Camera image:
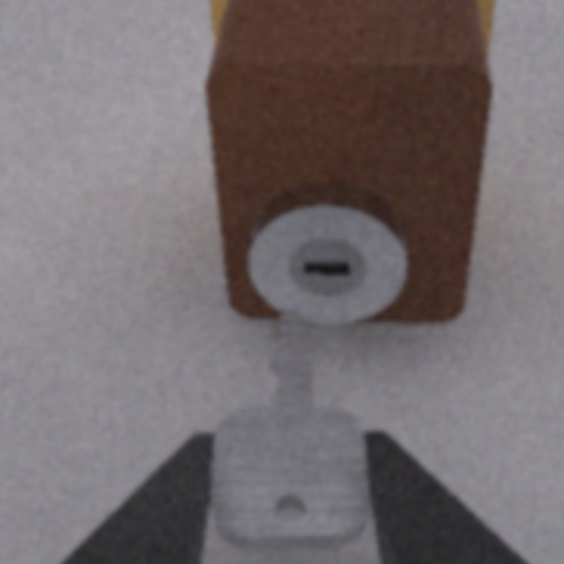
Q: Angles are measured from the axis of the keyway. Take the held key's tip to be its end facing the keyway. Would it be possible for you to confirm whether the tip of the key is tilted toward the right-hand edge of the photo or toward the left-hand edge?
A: It is tilted toward the left-hand edge.
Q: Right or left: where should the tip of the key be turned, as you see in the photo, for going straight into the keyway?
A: right
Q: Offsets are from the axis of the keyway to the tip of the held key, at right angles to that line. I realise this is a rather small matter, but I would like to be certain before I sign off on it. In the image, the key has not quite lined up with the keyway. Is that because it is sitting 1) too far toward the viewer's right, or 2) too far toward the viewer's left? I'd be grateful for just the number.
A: 2
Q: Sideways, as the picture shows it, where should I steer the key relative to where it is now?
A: Further right
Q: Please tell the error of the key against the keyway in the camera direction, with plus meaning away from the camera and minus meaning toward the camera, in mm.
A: +2 mm
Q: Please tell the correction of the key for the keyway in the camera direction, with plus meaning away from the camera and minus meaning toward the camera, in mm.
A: -2 mm
